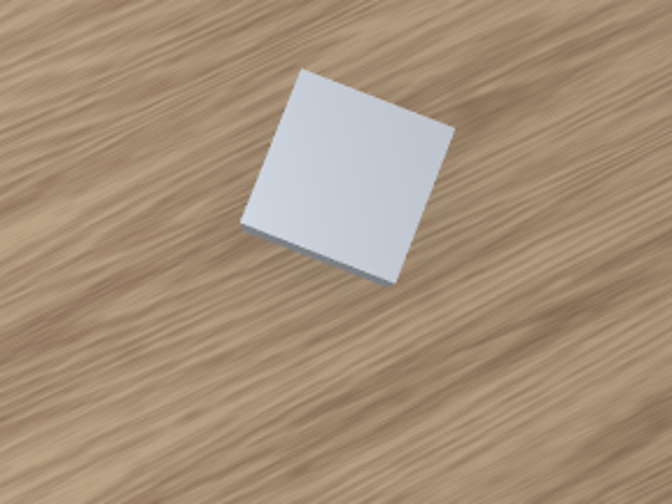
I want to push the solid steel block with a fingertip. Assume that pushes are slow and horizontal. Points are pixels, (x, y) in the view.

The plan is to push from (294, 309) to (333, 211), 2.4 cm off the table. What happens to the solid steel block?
It slides along with almost no turn.
